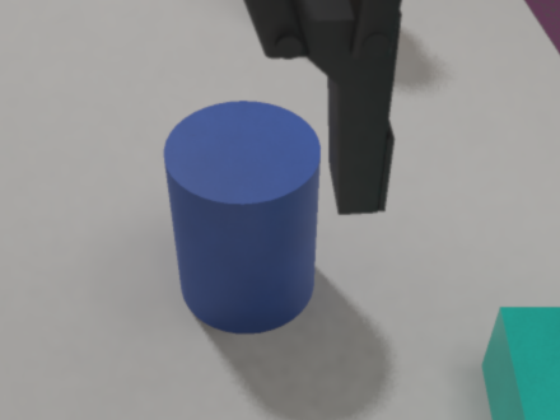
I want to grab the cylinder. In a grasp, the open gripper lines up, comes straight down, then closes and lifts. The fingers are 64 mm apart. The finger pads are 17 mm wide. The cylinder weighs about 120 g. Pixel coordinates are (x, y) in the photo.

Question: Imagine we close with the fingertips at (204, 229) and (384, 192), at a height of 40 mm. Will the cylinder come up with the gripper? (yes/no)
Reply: no
